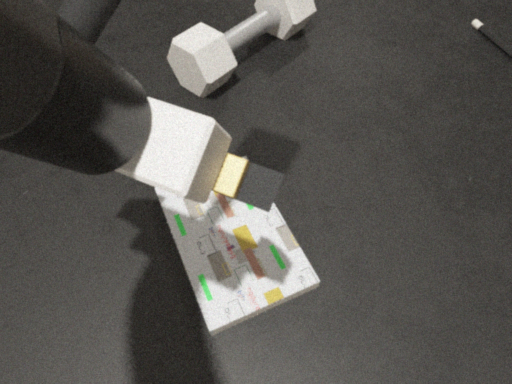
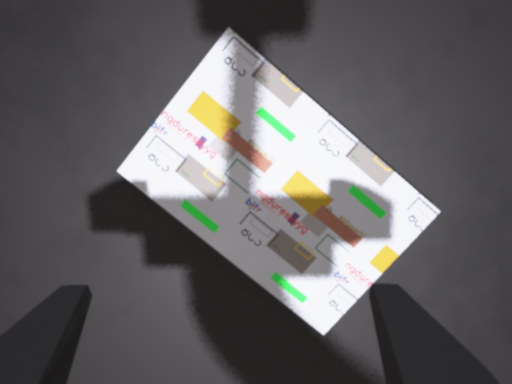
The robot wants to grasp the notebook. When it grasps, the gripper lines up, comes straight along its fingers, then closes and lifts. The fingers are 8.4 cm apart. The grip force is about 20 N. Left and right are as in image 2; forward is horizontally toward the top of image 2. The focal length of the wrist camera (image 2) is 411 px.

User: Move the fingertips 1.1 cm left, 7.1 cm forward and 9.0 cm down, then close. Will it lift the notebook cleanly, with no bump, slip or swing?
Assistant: No

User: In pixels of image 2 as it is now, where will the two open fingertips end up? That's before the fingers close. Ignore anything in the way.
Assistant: [133, 74] and [307, 72]

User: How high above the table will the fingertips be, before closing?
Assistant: 0.8 cm

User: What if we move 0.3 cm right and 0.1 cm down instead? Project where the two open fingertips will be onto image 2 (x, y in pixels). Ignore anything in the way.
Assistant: [99, 288] and [378, 287]

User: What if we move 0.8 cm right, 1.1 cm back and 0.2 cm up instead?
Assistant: [116, 328] and [397, 327]

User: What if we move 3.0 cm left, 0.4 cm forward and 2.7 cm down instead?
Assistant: [38, 246] and [268, 245]

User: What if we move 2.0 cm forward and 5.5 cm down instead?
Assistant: [139, 190] and [338, 188]

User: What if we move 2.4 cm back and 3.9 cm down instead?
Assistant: [133, 304] and [341, 303]

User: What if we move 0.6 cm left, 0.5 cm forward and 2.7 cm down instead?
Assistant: [102, 245] and [334, 244]
